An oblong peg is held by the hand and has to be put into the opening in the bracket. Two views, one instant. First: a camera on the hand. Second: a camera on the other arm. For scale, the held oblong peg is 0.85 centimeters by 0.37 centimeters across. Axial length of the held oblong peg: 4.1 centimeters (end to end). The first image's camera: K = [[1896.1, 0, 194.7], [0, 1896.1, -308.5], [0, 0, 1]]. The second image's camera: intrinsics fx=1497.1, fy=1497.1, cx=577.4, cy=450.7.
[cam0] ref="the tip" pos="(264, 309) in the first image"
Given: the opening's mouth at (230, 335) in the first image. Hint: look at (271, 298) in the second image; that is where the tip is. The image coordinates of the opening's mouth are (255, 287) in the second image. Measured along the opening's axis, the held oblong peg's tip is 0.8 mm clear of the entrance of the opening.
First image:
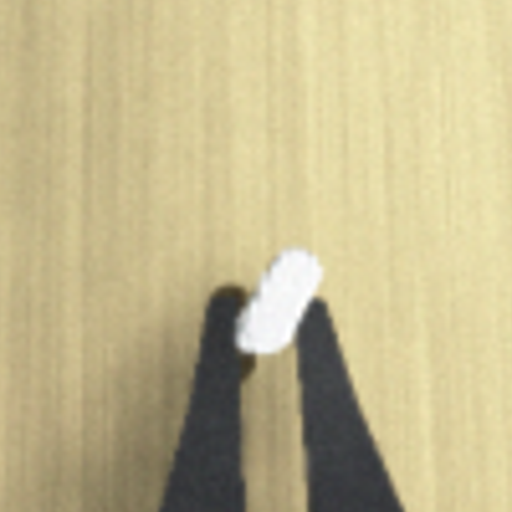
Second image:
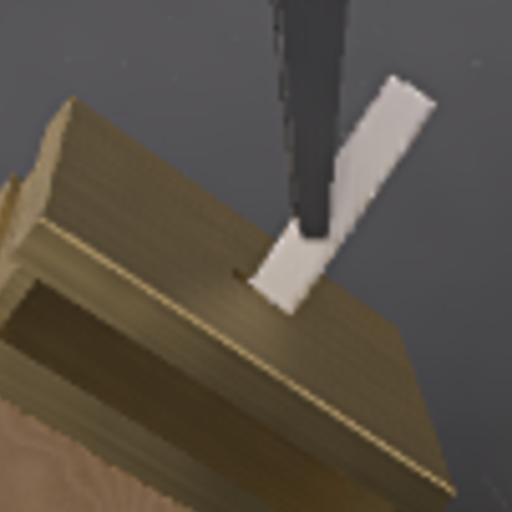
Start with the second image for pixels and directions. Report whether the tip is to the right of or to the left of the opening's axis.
right
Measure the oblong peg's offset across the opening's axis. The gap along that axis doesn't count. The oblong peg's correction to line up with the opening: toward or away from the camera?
Away
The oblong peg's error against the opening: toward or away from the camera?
Toward
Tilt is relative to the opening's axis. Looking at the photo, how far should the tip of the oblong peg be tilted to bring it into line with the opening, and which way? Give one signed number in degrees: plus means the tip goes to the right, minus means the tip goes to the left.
-4°
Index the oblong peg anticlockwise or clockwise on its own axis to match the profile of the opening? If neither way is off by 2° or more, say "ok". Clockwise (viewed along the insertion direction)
anticlockwise
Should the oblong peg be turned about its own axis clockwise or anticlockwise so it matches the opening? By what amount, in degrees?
29° anticlockwise
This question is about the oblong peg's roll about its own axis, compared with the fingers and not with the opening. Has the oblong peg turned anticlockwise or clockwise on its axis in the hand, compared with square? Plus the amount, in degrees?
29° clockwise
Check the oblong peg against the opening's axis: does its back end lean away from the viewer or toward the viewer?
away
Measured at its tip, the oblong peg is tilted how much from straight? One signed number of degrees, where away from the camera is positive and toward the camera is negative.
-3°
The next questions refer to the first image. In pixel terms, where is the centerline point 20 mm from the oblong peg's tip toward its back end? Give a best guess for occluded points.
(271, 305)
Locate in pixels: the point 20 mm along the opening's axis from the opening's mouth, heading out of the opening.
(250, 320)
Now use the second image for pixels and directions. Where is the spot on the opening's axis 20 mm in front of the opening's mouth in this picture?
(330, 193)
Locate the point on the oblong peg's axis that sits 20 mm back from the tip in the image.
(340, 198)
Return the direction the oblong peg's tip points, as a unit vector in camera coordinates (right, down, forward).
[-0.59, 0.79, 0.16]
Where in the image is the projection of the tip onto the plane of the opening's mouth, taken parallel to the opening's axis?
(268, 302)
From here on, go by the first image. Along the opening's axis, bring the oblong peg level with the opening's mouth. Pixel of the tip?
(263, 310)
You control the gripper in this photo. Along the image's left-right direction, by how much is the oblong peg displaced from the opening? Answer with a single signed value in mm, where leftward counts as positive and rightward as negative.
-3.3 mm
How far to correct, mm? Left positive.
3.3 mm
